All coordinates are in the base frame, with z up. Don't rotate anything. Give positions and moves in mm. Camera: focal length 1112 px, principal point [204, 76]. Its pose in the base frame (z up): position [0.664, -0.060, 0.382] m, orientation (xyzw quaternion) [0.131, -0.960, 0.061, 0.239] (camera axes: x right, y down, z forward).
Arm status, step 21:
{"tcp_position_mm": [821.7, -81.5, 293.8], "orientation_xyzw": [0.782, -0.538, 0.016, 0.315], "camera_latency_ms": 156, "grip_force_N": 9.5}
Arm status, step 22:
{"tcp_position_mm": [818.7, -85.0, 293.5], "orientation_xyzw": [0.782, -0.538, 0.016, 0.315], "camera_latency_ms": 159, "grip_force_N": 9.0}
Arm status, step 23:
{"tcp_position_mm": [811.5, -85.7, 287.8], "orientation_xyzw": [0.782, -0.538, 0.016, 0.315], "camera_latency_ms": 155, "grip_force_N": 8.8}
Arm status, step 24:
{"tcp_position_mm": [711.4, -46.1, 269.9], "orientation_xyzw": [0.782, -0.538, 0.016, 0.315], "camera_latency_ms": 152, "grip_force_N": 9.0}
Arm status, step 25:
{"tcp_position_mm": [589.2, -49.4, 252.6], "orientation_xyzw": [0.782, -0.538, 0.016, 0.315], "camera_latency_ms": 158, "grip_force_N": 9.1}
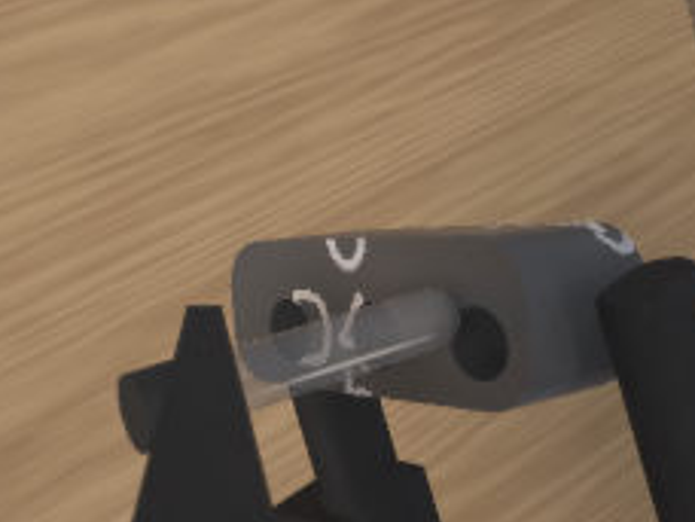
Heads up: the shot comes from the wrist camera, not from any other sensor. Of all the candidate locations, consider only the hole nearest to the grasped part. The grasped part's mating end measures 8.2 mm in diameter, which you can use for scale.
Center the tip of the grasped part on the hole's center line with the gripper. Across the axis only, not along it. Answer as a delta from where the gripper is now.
[-1.7, 3.8, 4.0]
